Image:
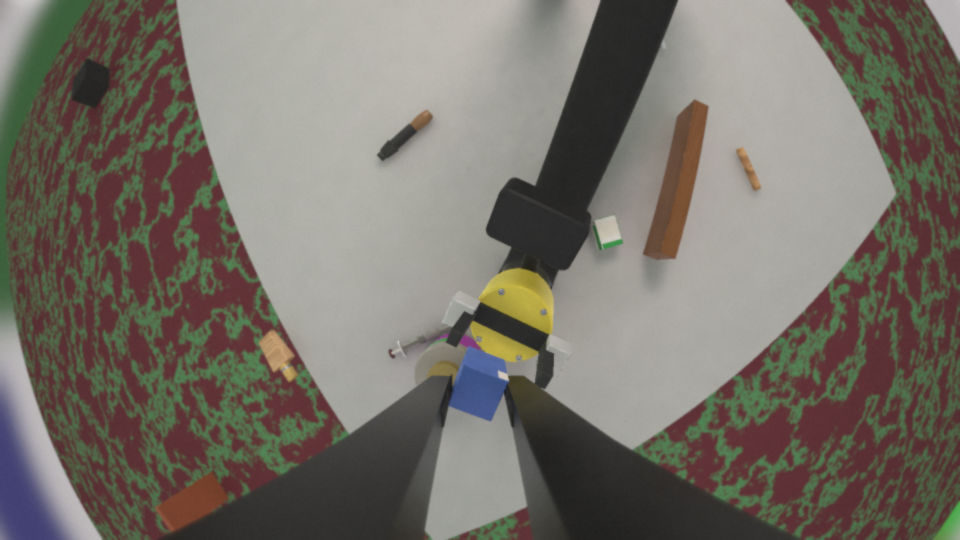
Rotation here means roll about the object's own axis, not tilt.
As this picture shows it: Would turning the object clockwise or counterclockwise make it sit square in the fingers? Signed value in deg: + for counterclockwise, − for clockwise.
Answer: 22

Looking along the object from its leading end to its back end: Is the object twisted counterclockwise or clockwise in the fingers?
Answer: Counterclockwise
